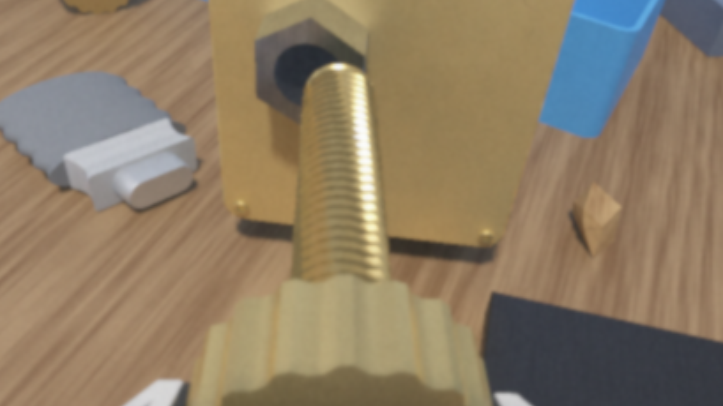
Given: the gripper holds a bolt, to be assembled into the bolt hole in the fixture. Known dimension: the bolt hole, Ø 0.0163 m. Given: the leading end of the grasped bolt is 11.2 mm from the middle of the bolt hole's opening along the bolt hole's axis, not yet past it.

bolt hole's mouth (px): (308, 77)
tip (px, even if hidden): (339, 96)
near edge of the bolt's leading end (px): (347, 66)
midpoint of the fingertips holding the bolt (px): (342, 404)
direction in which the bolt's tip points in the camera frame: [-0.08, -0.69, 0.72]
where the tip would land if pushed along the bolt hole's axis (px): (344, 71)

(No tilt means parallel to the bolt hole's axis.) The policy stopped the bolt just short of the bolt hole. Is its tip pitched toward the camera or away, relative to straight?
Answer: Its tip is pitched away from the camera.

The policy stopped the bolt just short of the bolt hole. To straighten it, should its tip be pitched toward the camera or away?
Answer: Its tip should be pitched toward the camera.

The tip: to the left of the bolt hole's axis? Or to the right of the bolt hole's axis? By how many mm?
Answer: right, 8 mm

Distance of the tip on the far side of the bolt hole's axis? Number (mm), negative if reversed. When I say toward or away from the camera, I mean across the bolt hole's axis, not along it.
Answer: -4

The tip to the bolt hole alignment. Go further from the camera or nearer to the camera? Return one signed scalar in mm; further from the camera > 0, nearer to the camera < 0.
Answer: 4

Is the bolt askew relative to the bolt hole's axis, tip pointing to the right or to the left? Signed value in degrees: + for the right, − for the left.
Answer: -5

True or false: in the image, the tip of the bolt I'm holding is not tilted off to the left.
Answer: False
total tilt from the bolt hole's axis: 6°
